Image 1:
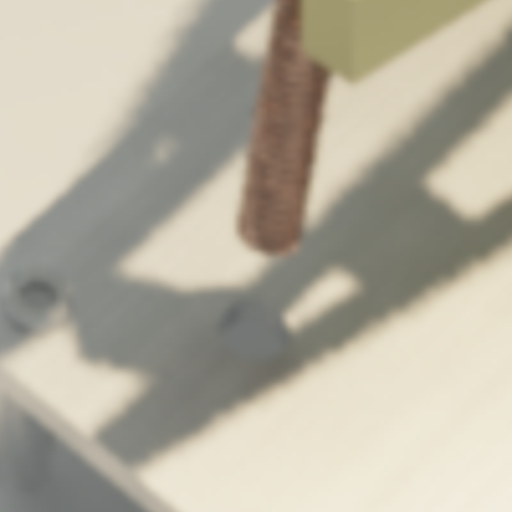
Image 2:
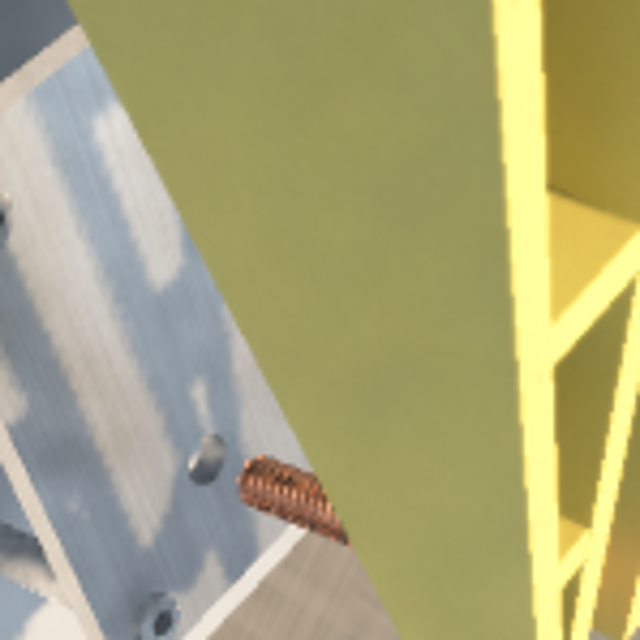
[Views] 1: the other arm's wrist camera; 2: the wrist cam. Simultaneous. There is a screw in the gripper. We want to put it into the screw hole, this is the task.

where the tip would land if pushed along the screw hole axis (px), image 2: (188, 453)
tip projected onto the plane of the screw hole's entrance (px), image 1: (256, 296)
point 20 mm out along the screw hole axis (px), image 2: (372, 527)
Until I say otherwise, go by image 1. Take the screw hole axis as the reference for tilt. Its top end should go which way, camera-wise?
Toward the camera.
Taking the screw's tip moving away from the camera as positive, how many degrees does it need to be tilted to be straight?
8°
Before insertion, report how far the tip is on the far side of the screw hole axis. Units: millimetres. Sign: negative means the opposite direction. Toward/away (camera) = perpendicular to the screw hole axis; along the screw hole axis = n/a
2.9
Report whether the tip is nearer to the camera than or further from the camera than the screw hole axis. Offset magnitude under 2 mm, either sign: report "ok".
further
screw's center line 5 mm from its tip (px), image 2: (294, 495)
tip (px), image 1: (268, 233)
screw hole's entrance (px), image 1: (254, 329)
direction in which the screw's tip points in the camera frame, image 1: [-0.02, 0.75, 0.66]
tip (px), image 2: (256, 480)
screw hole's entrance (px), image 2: (207, 459)
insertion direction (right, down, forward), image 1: [0.01, 0.65, 0.76]
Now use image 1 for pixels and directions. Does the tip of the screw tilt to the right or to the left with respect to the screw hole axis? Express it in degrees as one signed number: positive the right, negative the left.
0
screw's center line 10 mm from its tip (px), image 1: (285, 139)
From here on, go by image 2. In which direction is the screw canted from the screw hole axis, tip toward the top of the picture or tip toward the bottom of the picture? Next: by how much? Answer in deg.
0°
